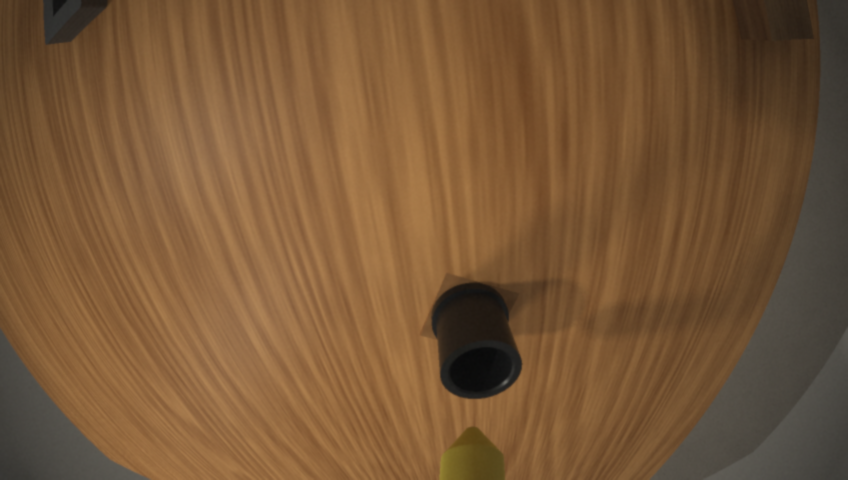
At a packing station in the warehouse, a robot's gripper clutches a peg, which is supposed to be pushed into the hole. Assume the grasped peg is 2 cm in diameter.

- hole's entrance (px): [481, 372]
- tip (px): [472, 430]
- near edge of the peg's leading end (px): [471, 426]
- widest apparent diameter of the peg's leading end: 14 px
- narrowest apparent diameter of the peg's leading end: 7 px
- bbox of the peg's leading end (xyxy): [465, 426, 479, 433]
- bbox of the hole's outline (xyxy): [449, 348, 512, 393]
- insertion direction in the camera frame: [-0.02, -0.39, 0.92]
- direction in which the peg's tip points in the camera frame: [0.09, -0.42, 0.90]
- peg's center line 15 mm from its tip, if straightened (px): [477, 466]
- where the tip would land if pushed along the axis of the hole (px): [466, 393]
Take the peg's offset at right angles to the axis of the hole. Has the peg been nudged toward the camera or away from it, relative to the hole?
Away from it
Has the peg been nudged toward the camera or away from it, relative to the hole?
Away from it
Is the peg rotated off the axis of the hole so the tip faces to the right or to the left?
right
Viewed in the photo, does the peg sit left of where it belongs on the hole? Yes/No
Yes
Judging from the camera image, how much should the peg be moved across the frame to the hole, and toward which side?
6.7 mm toward the right
